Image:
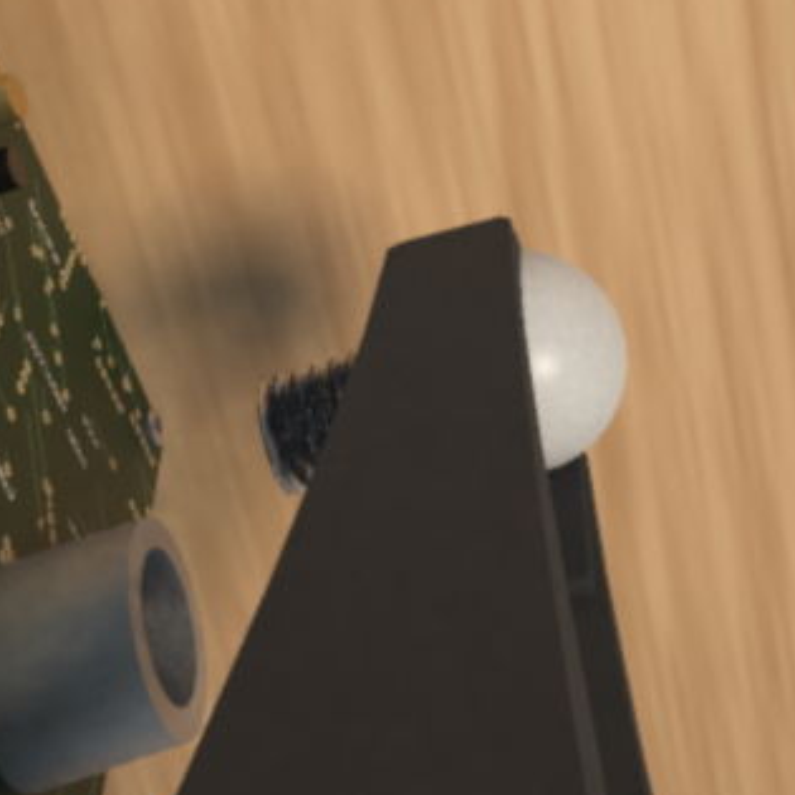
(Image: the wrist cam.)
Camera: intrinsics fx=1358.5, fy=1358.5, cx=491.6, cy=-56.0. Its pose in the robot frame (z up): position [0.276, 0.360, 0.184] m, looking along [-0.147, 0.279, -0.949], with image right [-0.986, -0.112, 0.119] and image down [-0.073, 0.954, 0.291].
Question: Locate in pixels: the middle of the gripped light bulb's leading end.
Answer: (275,438)

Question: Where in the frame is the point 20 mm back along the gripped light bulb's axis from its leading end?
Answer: (467,375)

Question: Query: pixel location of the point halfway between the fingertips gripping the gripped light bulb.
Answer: (490,347)

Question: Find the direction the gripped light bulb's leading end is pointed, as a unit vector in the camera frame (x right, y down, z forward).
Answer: [-0.95, 0.31, -0.03]

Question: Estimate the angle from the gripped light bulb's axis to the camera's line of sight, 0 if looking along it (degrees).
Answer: 77 degrees

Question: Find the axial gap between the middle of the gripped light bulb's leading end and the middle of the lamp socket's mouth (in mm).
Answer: 8 mm

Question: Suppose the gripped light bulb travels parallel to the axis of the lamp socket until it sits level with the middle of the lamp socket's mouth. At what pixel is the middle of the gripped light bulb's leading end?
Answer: (195,465)

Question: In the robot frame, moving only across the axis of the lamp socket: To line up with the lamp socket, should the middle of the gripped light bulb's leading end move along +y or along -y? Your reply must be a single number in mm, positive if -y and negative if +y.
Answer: +1

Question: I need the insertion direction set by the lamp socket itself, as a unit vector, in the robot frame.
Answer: [0.92, 0.39, 0.00]

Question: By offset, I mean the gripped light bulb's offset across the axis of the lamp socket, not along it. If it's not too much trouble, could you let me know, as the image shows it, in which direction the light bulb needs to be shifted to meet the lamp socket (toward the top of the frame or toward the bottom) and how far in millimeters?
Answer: Toward the bottom of the frame, 12 mm

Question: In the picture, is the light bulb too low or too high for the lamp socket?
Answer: It's too high in the picture.

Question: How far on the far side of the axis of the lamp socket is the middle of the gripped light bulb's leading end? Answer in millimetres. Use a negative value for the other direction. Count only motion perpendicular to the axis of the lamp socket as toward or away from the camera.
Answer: +18

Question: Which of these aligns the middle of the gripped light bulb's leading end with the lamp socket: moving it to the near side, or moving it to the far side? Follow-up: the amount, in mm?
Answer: near side, 18 mm

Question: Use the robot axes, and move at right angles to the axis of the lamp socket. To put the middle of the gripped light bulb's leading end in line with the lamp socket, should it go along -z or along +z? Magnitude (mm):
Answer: +z, 21 mm

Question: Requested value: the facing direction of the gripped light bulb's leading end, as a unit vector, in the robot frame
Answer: [0.92, 0.39, 0.00]
